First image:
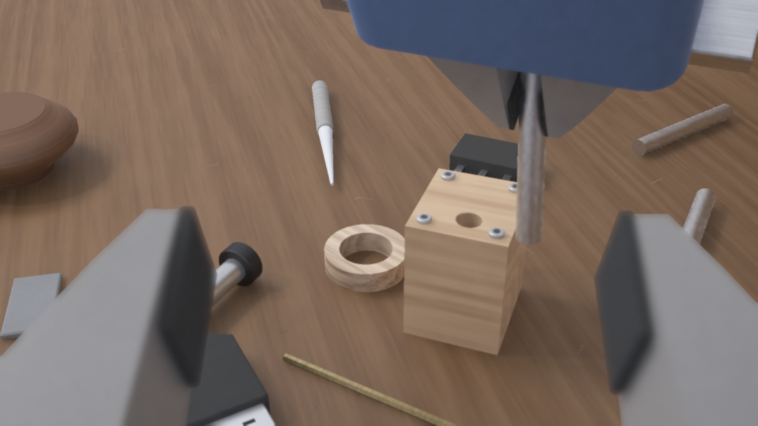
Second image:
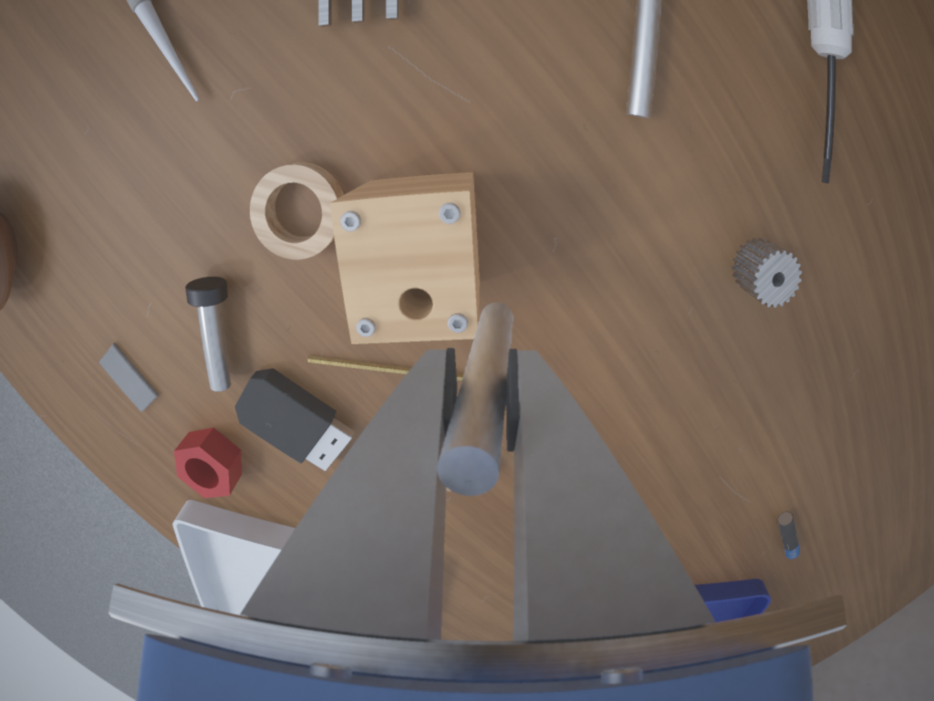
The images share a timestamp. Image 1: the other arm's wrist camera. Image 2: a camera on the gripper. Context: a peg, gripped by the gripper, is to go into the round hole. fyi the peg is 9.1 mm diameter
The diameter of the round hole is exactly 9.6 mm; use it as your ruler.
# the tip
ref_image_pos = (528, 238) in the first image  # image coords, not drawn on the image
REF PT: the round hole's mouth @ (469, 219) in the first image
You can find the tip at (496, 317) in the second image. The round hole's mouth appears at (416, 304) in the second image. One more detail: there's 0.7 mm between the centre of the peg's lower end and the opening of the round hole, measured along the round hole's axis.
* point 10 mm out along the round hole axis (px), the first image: (471, 196)
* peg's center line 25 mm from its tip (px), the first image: (531, 173)
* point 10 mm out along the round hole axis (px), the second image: (411, 318)
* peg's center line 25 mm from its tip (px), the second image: (490, 351)
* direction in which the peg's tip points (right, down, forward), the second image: [0.11, -0.37, 0.92]
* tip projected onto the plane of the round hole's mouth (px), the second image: (496, 316)
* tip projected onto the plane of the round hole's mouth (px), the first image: (528, 239)

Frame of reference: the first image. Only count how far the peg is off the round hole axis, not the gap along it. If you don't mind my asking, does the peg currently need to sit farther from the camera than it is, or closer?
farther

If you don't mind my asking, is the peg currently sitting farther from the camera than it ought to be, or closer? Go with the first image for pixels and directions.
closer

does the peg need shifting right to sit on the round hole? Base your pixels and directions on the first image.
no

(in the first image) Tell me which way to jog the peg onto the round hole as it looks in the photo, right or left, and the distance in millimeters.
Left, 21.3 millimeters

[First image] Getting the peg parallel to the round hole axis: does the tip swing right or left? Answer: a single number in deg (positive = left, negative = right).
4

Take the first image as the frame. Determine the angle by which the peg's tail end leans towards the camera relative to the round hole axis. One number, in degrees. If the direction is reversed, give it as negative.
-5

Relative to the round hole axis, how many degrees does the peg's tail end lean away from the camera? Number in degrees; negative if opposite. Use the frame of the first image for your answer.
5

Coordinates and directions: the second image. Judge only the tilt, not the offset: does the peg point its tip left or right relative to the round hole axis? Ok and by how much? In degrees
5 degrees right

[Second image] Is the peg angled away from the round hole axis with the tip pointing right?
yes
